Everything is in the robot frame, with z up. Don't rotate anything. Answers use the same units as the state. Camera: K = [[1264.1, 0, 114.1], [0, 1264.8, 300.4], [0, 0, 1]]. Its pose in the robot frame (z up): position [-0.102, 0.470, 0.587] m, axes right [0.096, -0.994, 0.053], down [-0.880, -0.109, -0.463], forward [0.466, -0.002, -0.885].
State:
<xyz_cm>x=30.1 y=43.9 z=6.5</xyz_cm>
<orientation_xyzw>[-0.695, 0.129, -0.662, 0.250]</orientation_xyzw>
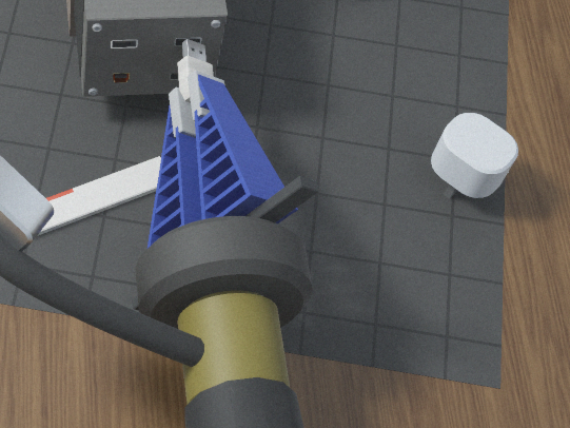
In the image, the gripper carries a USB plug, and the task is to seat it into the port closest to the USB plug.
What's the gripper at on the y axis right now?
43.9

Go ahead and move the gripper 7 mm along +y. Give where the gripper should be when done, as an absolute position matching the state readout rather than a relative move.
x=30.1 y=44.6 z=6.5

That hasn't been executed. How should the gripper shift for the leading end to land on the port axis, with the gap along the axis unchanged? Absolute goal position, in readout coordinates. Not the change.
x=30.0 y=44.2 z=6.5
